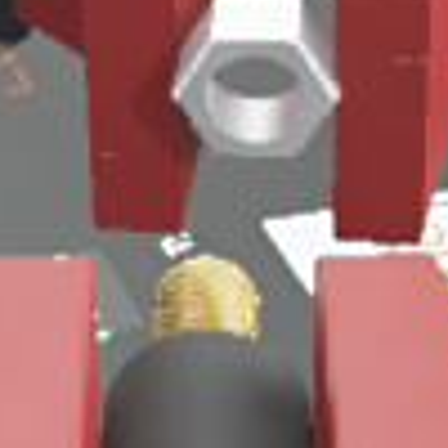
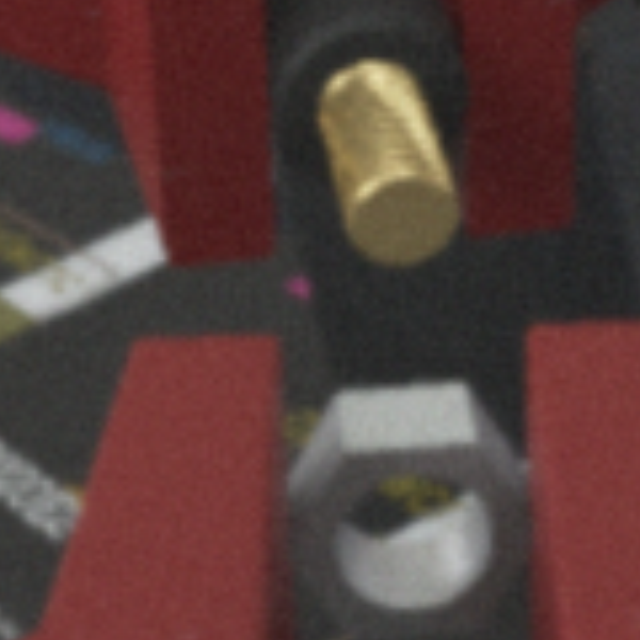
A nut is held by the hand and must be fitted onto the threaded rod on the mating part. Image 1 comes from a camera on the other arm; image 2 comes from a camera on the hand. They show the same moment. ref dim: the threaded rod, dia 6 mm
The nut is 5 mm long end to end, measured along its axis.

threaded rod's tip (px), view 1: [205, 300]
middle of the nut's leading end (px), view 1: [255, 99]
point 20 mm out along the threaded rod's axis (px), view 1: [203, 140]
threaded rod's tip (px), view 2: [403, 220]
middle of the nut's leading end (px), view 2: [403, 479]
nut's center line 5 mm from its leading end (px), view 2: [414, 541]
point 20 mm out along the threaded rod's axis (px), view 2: [470, 457]
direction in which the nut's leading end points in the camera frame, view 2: [-0.11, -0.40, 0.91]
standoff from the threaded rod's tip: 22.9 mm
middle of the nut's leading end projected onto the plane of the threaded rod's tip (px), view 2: [336, 202]
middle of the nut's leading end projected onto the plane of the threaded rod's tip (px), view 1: [265, 276]
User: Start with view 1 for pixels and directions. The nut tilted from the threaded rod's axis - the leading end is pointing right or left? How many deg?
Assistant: left, 4°
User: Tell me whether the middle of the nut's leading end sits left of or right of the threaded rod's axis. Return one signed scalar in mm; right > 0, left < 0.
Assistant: 3.5
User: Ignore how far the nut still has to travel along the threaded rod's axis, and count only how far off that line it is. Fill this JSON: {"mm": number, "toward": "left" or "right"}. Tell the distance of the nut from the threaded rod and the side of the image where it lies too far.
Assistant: {"mm": 3.5, "toward": "right"}
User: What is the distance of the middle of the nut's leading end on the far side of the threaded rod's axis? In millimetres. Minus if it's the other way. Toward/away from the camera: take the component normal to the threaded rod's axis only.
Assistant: -1.4
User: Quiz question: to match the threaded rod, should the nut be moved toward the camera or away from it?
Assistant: Away from it
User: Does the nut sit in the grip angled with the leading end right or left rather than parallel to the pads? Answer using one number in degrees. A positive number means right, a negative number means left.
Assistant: 4
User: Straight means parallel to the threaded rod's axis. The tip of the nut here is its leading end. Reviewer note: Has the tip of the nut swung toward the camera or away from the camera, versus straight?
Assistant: The tip has swung 6° away from the camera.
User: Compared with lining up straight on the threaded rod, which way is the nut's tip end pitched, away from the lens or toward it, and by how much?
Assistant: Away from the lens, 6°
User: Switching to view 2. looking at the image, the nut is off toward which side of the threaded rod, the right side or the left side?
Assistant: the left side
